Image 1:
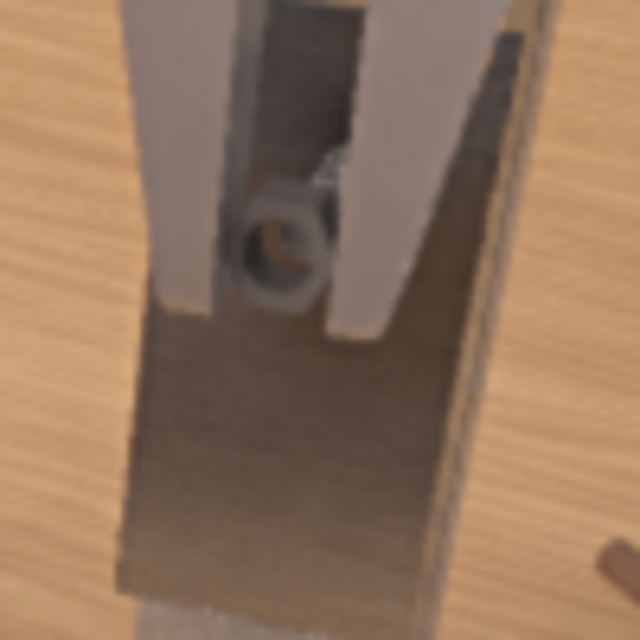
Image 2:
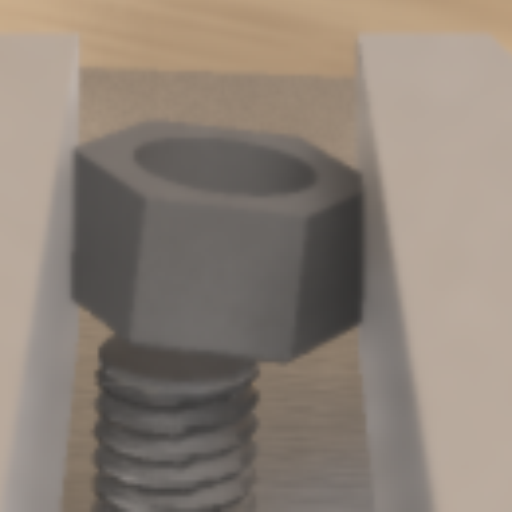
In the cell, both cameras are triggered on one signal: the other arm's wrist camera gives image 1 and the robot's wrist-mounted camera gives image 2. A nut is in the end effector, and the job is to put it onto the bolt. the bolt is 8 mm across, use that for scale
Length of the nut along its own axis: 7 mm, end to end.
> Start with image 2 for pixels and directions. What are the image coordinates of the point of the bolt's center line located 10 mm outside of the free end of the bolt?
[184, 140]

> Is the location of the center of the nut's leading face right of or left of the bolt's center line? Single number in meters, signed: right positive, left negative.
0.0014

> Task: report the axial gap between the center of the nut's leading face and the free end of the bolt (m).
0.0020

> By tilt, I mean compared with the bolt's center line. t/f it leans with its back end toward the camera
false

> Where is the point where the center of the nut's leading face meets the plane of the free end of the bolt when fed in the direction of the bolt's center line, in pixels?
[207, 352]

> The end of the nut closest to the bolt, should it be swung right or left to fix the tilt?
It should be swung right.

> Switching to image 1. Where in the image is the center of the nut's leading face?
[296, 235]

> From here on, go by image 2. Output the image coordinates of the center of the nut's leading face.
[209, 309]

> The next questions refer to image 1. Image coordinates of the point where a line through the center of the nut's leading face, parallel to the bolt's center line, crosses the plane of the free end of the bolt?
[300, 230]

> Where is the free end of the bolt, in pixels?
[311, 233]

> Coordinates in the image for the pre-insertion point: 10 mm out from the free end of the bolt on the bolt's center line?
[292, 261]

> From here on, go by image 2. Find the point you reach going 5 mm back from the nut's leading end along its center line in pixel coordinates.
[221, 203]

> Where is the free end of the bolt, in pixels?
[178, 350]

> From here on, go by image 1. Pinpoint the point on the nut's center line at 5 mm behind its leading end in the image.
[283, 250]
